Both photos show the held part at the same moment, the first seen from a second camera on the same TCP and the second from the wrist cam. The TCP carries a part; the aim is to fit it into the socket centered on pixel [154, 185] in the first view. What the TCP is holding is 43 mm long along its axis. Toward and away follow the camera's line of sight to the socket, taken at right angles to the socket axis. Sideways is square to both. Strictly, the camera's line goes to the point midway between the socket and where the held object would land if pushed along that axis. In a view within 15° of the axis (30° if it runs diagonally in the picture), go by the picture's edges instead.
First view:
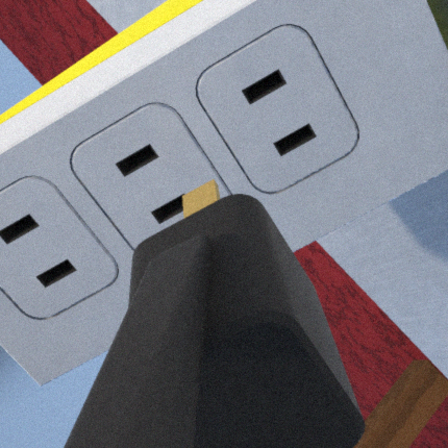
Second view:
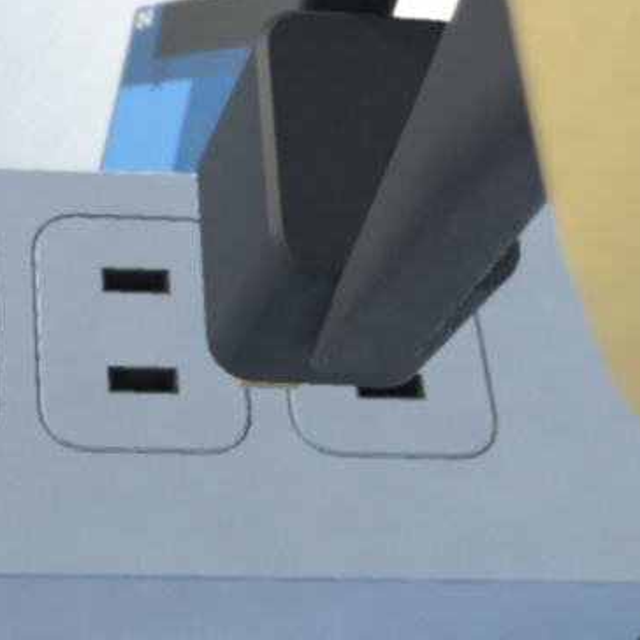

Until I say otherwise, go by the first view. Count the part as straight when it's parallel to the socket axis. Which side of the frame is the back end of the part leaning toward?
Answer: Right
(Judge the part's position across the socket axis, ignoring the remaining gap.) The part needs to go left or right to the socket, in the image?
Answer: Left
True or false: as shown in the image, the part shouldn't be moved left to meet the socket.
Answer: False
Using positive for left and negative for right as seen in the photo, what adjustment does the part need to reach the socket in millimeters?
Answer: +12 mm
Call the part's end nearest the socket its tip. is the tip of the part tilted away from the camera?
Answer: no
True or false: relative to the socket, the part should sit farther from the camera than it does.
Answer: True
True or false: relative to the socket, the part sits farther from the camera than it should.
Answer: False
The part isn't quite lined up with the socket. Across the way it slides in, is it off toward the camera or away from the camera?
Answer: toward
